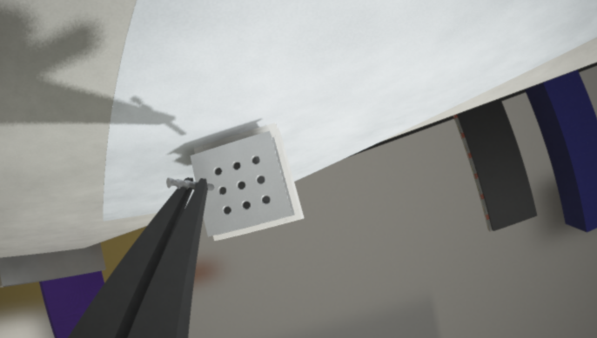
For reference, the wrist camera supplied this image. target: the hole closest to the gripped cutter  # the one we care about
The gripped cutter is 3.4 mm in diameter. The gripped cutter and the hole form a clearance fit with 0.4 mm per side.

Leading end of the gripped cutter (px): (211, 187)
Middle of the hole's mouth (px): (222, 190)
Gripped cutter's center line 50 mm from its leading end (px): (170, 183)
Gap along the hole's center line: 1.53 cm
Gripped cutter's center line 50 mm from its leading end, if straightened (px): (156, 172)
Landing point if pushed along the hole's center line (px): (221, 190)

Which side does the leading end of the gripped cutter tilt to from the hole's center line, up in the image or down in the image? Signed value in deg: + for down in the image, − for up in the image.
-2.3

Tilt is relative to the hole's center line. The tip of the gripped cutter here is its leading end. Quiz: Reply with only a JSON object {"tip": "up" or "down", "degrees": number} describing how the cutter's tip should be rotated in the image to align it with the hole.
{"tip": "down", "degrees": 2.3}

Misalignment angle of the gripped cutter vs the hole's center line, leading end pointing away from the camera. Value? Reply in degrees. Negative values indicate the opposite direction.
6.8

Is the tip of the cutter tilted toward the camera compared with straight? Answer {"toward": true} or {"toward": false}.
{"toward": false}

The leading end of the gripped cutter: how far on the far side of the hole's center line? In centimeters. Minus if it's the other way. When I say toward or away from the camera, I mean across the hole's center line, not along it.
0.03
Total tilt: 7.2 degrees
